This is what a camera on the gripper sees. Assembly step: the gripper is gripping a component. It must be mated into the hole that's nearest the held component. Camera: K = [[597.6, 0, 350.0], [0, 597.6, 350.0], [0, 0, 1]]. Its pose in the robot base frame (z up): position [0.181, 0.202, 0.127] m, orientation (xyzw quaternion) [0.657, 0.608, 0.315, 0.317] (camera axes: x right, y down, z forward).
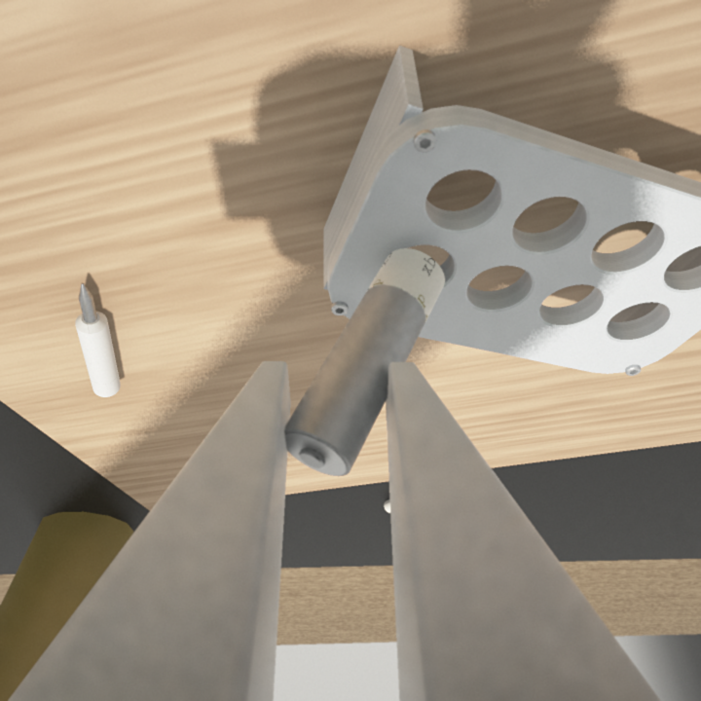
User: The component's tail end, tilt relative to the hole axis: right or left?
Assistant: left
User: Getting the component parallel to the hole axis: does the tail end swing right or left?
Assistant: right
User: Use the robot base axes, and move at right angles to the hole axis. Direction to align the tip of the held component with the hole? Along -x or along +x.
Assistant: +x
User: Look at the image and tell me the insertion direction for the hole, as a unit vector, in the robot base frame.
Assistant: [0.00, 0.00, -1.00]
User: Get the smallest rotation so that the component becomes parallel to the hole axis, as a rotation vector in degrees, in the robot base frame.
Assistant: [-27, 1, 0]
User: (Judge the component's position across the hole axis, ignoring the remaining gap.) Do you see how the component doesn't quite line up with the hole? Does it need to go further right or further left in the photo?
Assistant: It needs to go further right.
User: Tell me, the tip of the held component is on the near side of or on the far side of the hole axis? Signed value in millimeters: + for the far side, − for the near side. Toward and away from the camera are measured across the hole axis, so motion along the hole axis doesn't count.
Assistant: -3.1
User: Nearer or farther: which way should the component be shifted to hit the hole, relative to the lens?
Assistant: Farther
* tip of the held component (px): [415, 272]
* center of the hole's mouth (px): [420, 271]
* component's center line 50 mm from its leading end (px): [314, 455]
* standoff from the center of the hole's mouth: 3.1 mm
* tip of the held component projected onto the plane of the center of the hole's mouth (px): [413, 262]
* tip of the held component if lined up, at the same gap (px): [422, 280]
